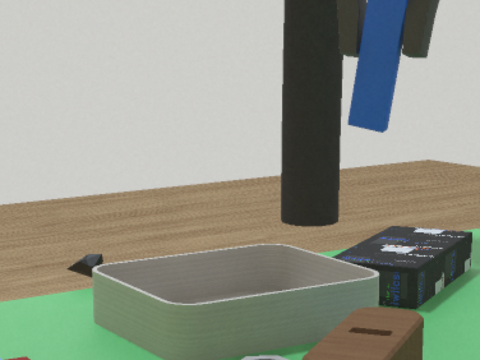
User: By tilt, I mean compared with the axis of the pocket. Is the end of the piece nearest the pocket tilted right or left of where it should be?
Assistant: left
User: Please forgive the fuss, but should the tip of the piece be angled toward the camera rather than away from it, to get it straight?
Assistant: Yes
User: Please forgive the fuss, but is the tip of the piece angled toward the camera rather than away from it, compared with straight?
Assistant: No
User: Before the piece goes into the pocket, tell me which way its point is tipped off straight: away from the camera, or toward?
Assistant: Away
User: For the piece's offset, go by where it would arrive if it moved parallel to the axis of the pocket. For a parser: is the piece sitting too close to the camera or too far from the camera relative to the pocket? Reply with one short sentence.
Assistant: It is too close to the camera.
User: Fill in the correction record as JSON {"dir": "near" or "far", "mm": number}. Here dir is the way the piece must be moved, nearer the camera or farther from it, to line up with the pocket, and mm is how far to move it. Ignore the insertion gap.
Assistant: {"dir": "far", "mm": 6.4}
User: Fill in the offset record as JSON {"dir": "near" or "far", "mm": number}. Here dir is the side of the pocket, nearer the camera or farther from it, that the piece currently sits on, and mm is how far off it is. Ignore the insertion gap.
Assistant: {"dir": "near", "mm": 6.4}
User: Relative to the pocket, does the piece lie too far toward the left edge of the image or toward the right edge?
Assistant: It lies too far toward the left edge.
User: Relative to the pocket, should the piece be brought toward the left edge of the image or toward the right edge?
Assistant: It should be brought toward the right edge.
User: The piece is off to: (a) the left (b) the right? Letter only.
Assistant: a
